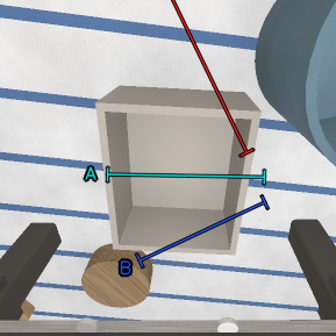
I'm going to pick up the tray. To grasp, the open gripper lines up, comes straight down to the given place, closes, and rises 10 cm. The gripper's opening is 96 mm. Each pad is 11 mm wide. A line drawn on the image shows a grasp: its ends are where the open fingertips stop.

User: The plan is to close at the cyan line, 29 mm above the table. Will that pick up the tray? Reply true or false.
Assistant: true
